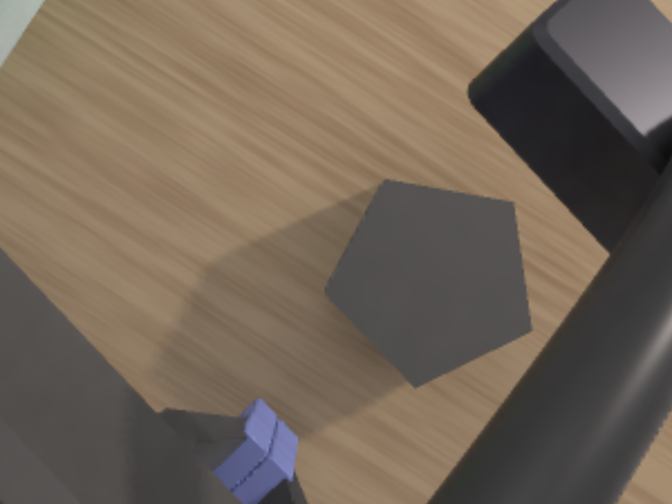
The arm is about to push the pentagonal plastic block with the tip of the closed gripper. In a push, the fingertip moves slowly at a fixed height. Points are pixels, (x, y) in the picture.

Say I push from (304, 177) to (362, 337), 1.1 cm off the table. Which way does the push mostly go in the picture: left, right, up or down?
down

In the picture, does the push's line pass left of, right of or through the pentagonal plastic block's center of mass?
Left of it

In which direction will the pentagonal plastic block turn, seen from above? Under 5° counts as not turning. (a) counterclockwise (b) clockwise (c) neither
a
